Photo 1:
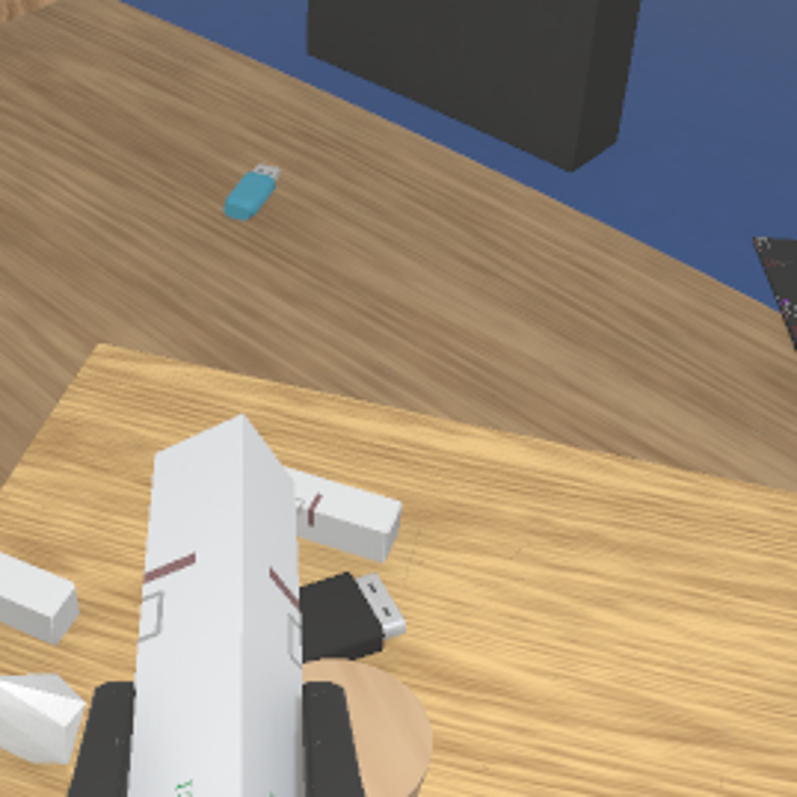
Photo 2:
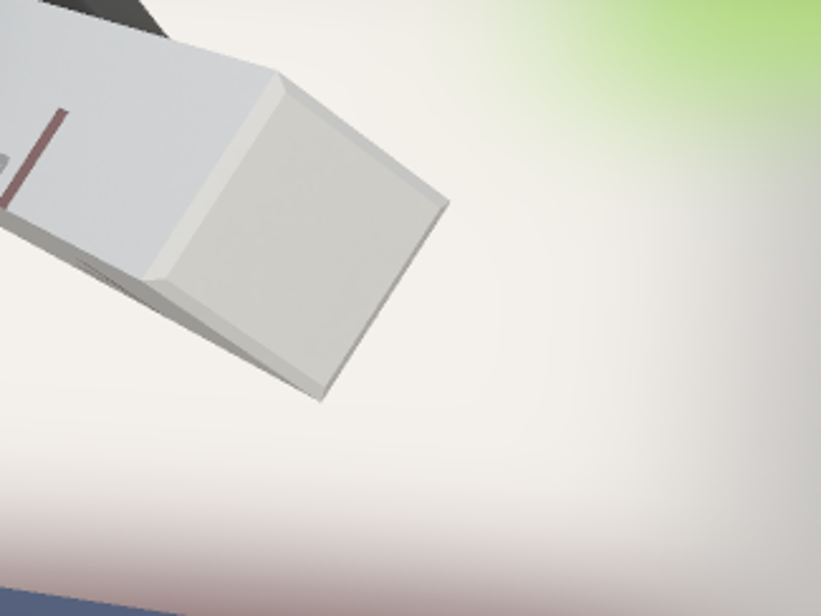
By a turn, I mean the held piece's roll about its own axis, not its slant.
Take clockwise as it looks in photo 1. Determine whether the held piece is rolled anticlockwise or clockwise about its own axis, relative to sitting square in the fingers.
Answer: anticlockwise
